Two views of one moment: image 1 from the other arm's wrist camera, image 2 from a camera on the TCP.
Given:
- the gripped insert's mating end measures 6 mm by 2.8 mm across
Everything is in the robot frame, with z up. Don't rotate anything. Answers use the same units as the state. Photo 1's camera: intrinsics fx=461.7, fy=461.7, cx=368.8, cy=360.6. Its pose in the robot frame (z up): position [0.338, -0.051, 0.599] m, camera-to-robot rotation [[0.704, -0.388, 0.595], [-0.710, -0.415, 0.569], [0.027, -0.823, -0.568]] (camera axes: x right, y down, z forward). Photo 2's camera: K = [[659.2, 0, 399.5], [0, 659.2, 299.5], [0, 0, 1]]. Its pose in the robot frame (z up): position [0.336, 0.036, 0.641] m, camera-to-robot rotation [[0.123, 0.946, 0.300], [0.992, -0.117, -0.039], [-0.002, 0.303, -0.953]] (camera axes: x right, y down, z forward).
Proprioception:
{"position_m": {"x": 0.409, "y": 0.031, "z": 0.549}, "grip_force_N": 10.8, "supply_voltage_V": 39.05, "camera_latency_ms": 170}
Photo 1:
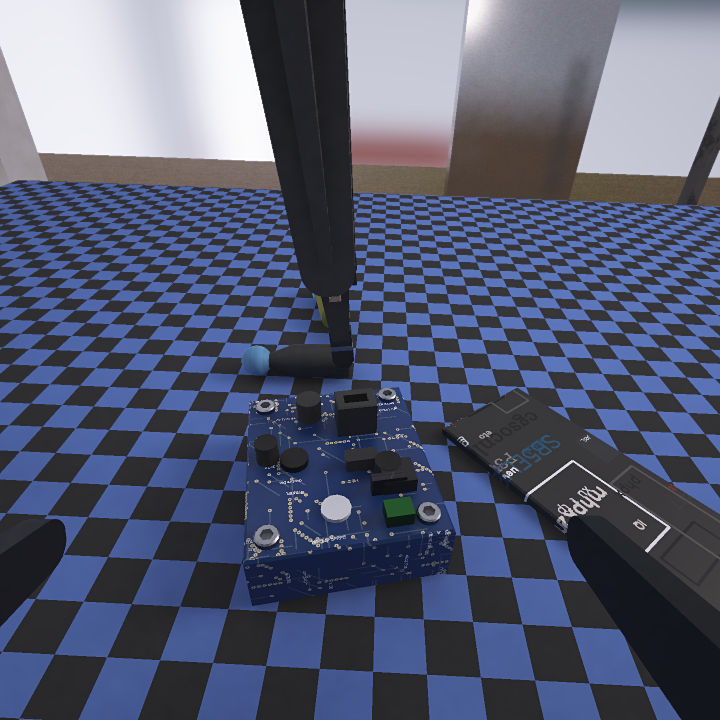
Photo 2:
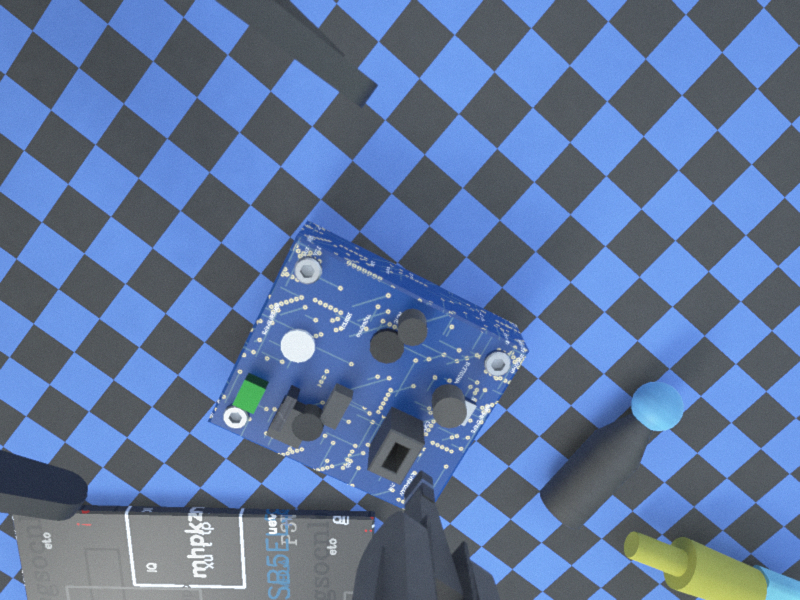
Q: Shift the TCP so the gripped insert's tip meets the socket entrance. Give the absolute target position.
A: {"x": 0.409, "y": 0.026, "z": 0.540}
